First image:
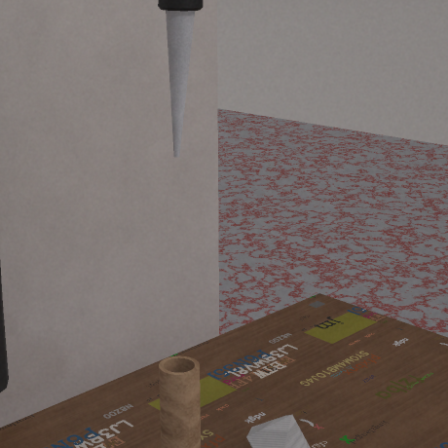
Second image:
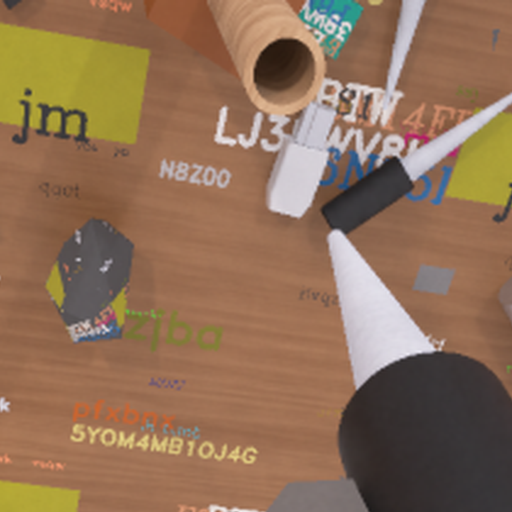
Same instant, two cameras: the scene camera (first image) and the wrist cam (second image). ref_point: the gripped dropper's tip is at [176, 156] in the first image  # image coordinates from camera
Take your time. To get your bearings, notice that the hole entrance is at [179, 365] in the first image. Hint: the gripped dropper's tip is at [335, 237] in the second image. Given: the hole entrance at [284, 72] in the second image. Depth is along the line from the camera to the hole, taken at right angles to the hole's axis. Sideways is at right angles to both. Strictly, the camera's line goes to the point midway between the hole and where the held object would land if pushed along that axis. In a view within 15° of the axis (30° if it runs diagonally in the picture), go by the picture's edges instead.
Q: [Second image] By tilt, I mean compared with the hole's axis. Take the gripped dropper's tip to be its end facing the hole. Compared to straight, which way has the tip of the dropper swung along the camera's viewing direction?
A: Away from the camera
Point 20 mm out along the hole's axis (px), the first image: [178, 318]
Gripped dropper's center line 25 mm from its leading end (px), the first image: [178, 89]
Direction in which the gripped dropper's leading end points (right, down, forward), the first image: [-0.01, 0.96, 0.29]
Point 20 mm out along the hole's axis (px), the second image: [299, 98]
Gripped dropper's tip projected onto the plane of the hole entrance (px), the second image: [260, 86]
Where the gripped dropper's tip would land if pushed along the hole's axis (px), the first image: [181, 359]
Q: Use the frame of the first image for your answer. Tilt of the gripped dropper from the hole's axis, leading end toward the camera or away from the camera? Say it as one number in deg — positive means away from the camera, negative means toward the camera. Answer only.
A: 0
